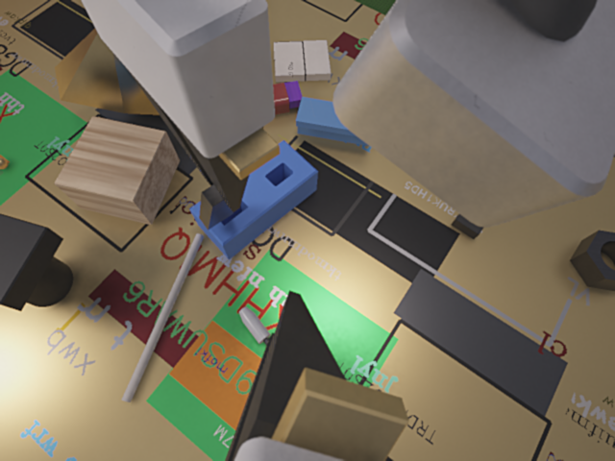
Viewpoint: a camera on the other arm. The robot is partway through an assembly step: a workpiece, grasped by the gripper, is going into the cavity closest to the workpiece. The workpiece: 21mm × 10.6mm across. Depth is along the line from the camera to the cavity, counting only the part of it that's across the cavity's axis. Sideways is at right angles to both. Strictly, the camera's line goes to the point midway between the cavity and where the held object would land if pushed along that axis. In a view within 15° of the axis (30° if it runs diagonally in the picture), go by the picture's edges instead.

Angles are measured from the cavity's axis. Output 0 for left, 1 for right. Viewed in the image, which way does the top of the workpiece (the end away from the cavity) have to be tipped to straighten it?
0

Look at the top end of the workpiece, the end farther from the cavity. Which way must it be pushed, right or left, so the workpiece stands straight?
Left

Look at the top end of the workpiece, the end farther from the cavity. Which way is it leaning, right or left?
Right

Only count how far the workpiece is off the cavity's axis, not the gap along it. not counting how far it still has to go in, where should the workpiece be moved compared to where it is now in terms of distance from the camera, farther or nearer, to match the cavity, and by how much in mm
farther, 4.6 mm

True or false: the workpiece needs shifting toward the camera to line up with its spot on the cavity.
False

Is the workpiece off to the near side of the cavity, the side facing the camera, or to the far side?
near

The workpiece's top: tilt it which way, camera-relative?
Away from the camera.

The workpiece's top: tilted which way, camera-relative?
Toward the camera.

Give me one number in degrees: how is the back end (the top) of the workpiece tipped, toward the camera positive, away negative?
+15°

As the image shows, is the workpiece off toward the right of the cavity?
No

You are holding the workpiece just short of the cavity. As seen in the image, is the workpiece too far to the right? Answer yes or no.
No
